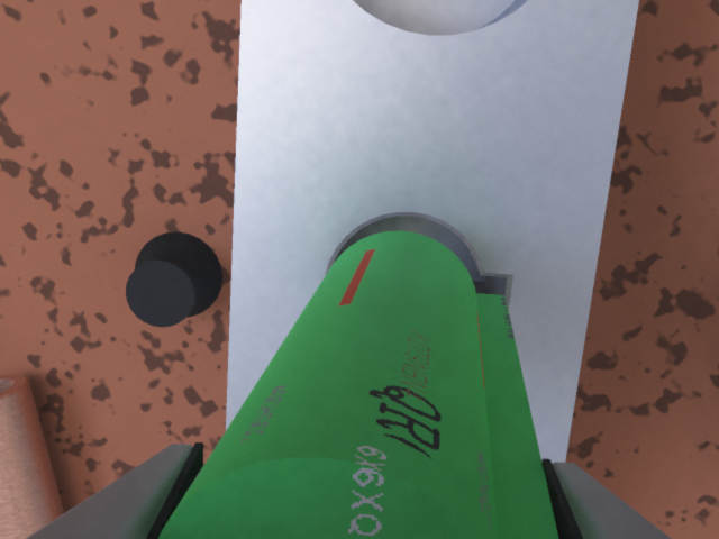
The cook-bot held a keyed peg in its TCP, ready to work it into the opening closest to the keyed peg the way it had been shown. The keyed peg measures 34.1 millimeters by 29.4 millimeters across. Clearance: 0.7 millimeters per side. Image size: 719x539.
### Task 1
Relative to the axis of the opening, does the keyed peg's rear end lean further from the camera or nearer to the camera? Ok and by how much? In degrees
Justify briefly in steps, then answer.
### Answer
If it were straight, the keyed peg would be seen about 18° from end-on
It's seen about 17° from end-on
Its rear end leans 18 - 17 = 1° nearer to the camera, so its leading end points further from the camera
=> nearer, 1°
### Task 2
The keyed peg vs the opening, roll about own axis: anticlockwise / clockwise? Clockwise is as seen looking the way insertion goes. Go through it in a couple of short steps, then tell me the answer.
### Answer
Across its leading end, its midline runs from [308, 301] to [490, 314]
Matched to the opening, that would run from [308, 298] to [490, 318]
So it's rolled about 2° anticlockwise
=> anticlockwise
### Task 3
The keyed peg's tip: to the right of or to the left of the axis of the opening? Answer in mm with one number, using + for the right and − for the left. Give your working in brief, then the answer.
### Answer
Leading end at [398, 308], opening at [404, 292]
Gap along the axis ≈ 10.6 mm
Pushed straight in, it lands at [397, 291]
Its miss has a component of 7.0 px to the left
Scale that way ≈ 5.01 px/mm
Offset = 7.0 / 5.01 = 1.4 mm
=> -1.4
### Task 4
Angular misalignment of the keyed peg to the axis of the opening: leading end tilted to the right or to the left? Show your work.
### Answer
Leading end at [398, 308]
50 mm back along its center line: [370, 422]
If it were straight, that would be at [403, 428]
The difference has a component of 32.3 px to the left
At about 7.95 px/mm, that's 32.3 / 7.95 = 4.1 mm
Its rear end leans asin(4.1 / 50) = 5° that way, so its leading end points to the right
=> right
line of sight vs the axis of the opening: 16°
